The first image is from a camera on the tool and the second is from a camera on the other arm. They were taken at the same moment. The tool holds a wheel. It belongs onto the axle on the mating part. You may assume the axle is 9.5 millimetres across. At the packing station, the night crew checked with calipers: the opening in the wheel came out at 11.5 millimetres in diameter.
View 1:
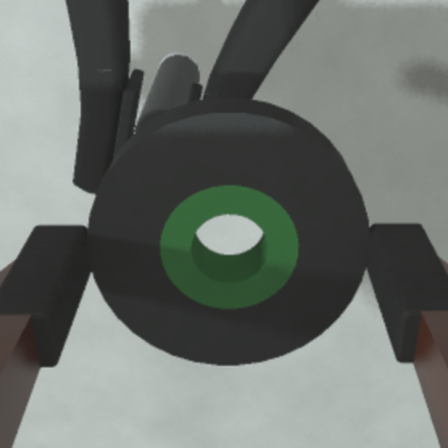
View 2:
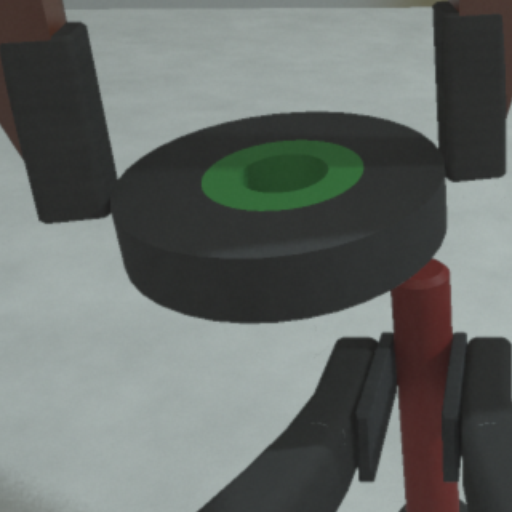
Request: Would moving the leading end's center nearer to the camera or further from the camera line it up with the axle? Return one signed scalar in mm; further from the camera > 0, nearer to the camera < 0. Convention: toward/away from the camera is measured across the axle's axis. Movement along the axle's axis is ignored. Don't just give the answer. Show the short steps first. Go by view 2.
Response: View 2: leading end at [292, 233], axle at [419, 268]
View 1: leading end at [229, 223], axle at [133, 234]
Let g be the gap along the axis, d the offset away from view 2's camera, and s the offset to the right in view 2
s ≈ -17.7 mm
In view 2 it looks 5.8 mm out along the axis: 0.87 g + 0.49 d + 0.04 s = 5.8
In view 1 it looks -5.8 mm out along the axis: 0.51 g + 0.83 d + 0.23 s = -5.8
Solving: g = 13.2 mm, d = -10.2 mm
Final answer: 10.2
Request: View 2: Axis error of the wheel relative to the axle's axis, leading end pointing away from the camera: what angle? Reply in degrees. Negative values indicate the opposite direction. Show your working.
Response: If it were straight, the wheel would be seen about 64° from end-on
It's seen about 61° from end-on
Its rear end leans 64 - 61 = 3° nearer to the camera, so its leading end points further from the camera
Final answer: 3
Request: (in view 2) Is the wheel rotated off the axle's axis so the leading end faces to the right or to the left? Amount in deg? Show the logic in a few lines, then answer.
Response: Leading end at [292, 233]
10 mm back along its center line: [283, 168]
If it were straight, that would be at [284, 166]
The difference has a component of 0.5 px to the left
At about 7.86 px/mm, that's 0.5 / 7.86 = 0.1 mm
Its rear end leans asin(0.1 / 10) = 1° that way, so its leading end points to the right
Final answer: 1° right
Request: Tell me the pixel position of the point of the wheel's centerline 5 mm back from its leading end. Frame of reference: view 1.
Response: [229, 236]
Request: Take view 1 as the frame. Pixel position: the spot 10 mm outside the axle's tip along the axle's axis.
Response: [124, 263]
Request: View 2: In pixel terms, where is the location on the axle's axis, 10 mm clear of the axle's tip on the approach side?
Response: [416, 210]
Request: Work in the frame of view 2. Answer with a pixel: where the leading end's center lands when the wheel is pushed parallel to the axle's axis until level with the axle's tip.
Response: [301, 314]
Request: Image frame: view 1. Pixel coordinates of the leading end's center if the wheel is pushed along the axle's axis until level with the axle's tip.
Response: [230, 189]
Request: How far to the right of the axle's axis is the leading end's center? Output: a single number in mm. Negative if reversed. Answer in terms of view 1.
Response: 16.1
